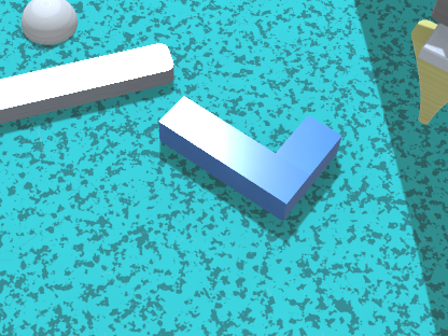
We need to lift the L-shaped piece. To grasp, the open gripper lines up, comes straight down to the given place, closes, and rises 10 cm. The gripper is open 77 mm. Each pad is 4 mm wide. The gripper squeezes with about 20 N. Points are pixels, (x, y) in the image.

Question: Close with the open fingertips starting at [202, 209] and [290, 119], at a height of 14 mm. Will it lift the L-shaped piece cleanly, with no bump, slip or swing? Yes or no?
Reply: Yes
